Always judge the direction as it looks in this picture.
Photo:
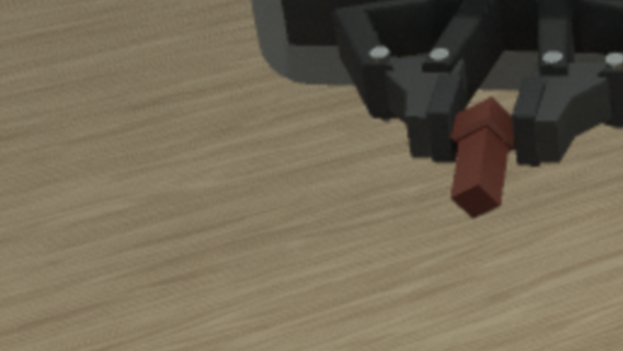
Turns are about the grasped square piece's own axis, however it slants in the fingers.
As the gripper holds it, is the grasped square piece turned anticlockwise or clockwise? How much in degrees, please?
anticlockwise, 31.3 degrees
